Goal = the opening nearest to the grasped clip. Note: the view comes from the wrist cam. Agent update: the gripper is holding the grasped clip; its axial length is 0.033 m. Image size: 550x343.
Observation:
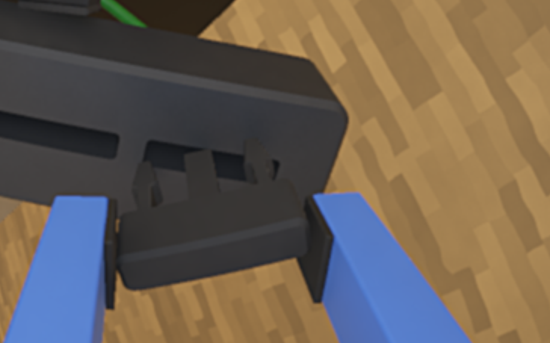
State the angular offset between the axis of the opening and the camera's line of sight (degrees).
31

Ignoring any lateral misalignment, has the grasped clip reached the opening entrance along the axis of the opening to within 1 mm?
Yes

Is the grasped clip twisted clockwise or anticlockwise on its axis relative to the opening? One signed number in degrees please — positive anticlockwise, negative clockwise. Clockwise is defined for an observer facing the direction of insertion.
25

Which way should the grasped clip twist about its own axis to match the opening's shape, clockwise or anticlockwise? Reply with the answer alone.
Clockwise

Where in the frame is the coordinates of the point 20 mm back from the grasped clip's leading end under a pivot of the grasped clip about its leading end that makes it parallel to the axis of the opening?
[205, 214]

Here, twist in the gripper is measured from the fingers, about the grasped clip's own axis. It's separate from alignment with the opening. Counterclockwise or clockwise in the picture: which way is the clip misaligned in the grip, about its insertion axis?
counterclockwise

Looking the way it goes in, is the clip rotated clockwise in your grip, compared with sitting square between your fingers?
No

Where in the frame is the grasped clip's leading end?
[199, 161]

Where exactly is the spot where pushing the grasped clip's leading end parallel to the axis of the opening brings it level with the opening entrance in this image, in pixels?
[199, 160]

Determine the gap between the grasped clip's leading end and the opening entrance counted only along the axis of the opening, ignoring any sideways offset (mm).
0.4

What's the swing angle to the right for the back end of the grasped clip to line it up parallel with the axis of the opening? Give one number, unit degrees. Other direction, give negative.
-1

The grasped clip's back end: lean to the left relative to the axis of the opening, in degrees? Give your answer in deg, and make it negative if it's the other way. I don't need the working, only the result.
-1

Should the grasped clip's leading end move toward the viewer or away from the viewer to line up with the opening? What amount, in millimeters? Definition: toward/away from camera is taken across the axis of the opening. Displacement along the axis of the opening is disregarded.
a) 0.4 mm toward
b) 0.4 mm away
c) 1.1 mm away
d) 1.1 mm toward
c

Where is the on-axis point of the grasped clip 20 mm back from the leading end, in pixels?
[208, 215]

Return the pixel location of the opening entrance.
[212, 163]

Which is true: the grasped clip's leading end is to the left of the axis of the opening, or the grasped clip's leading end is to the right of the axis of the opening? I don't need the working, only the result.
Left
